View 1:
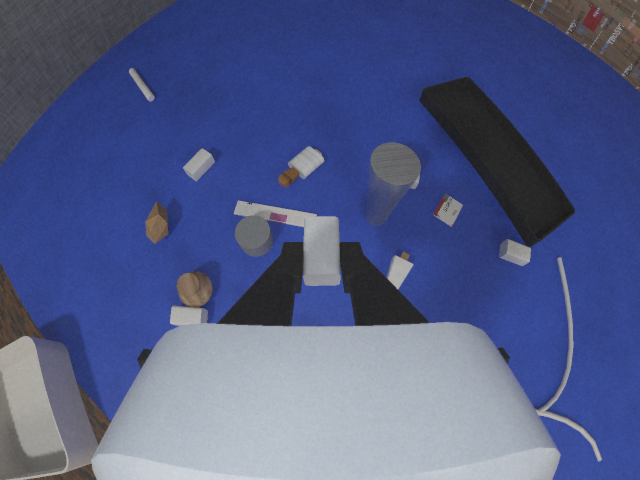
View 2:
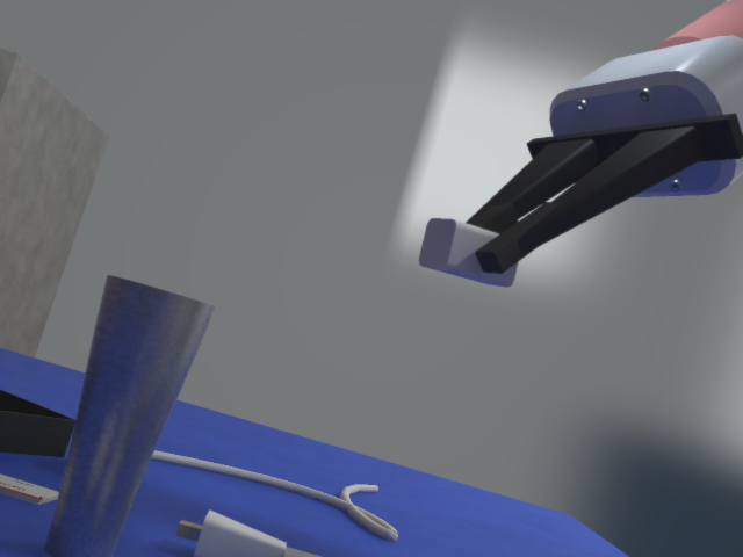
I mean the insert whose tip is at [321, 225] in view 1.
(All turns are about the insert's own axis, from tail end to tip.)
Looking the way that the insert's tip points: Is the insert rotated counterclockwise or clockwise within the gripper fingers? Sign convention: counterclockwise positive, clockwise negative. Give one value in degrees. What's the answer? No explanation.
2
